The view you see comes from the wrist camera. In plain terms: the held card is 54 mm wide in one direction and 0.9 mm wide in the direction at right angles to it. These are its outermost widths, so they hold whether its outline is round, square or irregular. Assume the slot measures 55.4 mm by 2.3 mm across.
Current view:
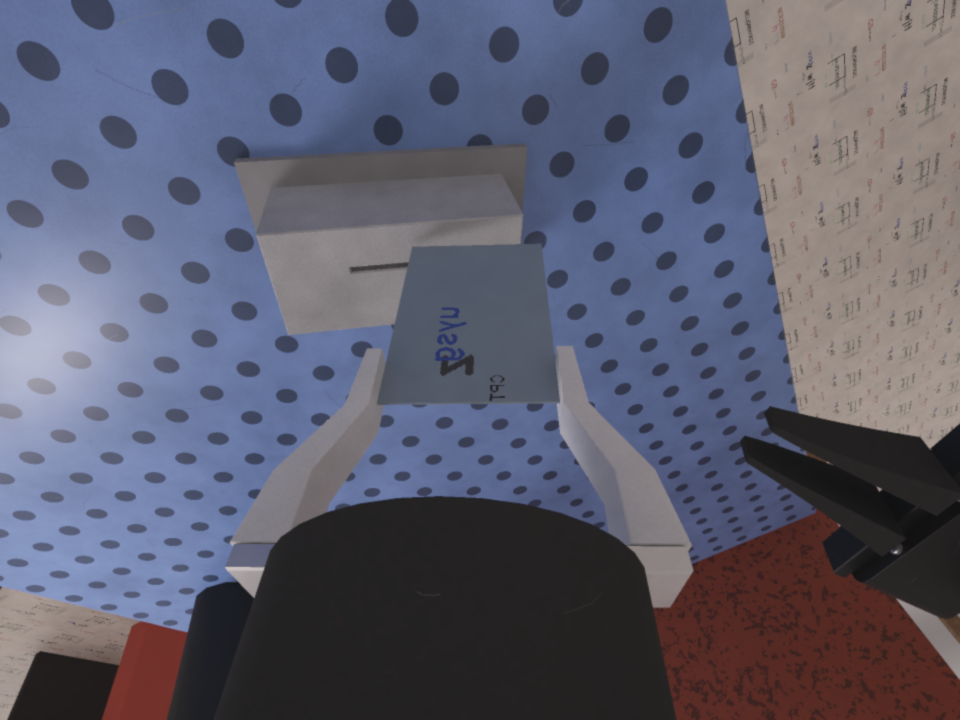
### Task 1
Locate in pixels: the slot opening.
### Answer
(415, 264)
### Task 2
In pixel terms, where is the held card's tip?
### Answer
(476, 245)
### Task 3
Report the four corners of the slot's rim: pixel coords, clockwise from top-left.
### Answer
(350, 268), (478, 257), (478, 261), (351, 272)
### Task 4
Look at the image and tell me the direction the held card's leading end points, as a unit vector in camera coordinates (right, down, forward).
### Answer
[0.03, -0.70, 0.71]
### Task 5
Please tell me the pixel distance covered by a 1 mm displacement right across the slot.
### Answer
2.3
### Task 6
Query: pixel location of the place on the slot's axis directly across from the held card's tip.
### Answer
(417, 273)
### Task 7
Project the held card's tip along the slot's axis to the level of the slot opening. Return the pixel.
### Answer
(473, 237)
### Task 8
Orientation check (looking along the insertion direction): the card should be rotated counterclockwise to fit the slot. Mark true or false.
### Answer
False
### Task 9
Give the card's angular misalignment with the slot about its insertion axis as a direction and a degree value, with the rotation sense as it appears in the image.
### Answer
anticlockwise 3 deg
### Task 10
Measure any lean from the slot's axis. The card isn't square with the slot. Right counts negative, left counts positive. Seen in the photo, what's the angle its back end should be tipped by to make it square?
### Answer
-12°
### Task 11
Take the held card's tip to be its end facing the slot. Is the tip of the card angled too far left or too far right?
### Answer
Too far right
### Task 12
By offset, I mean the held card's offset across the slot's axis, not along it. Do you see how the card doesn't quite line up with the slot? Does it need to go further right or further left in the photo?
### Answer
It needs to go further left.
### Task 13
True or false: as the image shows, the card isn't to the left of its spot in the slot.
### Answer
True
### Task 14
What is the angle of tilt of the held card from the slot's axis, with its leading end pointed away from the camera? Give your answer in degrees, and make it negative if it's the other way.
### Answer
-1
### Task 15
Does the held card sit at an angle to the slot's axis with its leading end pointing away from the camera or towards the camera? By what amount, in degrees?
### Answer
Towards, 1°
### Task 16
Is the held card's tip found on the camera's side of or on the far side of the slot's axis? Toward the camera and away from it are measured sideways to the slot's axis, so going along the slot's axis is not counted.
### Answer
Camera's side
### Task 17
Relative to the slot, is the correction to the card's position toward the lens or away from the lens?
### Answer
Away from the lens
